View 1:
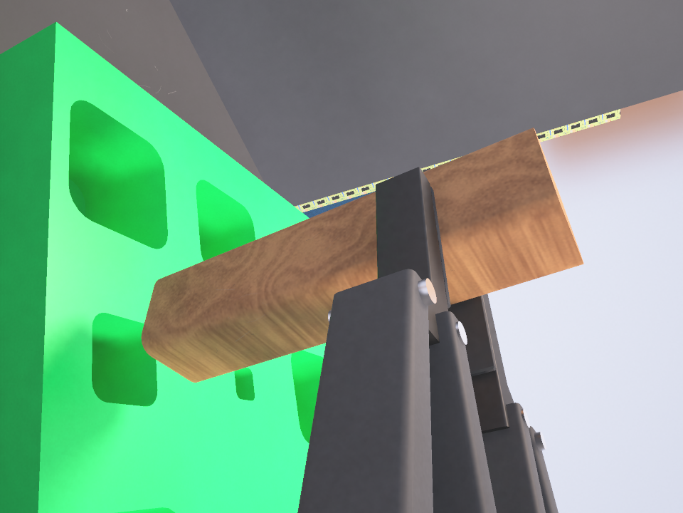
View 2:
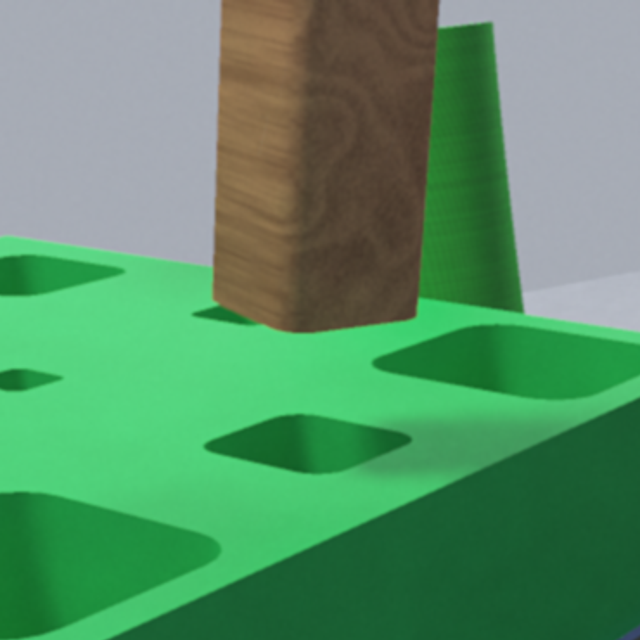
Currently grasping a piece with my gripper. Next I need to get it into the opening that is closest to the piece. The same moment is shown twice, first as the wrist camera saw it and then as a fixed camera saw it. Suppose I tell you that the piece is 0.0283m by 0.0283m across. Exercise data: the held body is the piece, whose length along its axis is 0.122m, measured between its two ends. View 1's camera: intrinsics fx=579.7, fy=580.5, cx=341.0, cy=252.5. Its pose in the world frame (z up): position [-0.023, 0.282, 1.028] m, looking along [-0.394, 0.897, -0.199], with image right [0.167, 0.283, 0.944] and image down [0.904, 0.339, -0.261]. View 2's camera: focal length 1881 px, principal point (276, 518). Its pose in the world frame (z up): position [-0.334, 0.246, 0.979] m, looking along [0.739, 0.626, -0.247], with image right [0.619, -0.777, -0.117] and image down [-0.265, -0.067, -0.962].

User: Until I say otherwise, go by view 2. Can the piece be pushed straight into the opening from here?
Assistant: No. Tilt the piece's back end 3 degrees left and 2 degrees away from the camera, pivoting on its tip. Turn it 19 degrees counterclockwise, as seen from its back end. Move the piece 0.11 cm left and 0.46 cm away from the camera. Then push it straight in.
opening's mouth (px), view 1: (126, 360)
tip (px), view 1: (179, 330)
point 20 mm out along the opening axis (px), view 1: (173, 345)
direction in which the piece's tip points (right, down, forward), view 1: [-0.87, 0.32, 0.38]
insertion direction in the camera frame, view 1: [-0.90, 0.30, 0.32]
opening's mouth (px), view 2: (308, 442)
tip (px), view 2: (313, 306)
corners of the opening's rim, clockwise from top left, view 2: (188, 447), (292, 410), (426, 437), (325, 479)
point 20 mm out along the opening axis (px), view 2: (307, 332)
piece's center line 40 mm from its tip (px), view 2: (326, 67)
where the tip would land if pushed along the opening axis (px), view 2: (314, 450)
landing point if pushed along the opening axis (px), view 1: (118, 350)
